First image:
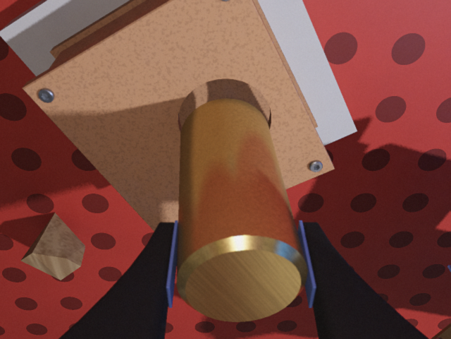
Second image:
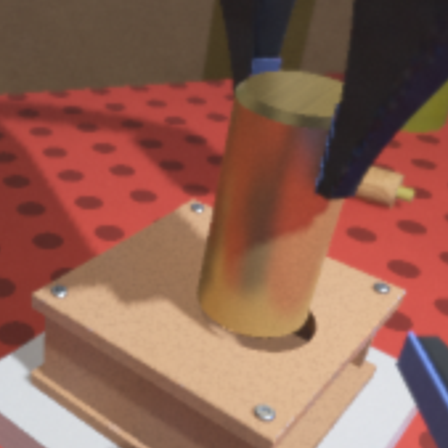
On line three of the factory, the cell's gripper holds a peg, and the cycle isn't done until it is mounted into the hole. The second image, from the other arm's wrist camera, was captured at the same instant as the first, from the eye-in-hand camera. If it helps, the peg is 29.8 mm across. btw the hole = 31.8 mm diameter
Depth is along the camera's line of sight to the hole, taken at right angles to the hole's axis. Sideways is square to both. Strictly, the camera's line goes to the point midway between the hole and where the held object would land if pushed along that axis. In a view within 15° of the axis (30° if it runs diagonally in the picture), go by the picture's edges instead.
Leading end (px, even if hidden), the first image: [224, 134]
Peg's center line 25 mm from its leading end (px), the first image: [230, 182]
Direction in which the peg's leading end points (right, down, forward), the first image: [-0.06, -0.61, 0.79]
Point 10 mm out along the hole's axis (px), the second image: [264, 284]
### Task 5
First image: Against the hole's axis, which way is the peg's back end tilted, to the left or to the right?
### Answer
Right
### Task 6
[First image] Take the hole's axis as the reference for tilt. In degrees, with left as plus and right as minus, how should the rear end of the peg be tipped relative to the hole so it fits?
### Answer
+2°
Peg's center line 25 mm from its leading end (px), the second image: [269, 229]
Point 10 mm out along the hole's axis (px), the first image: [225, 137]
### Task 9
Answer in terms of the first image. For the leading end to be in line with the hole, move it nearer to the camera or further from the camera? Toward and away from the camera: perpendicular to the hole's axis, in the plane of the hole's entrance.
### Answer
Nearer
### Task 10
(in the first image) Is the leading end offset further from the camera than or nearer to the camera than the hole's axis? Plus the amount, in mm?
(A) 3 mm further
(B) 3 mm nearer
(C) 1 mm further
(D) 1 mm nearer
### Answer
A
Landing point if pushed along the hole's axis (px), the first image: [224, 129]
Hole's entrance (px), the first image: [224, 121]
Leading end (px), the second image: [250, 305]
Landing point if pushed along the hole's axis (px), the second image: [248, 315]
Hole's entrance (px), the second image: [257, 314]
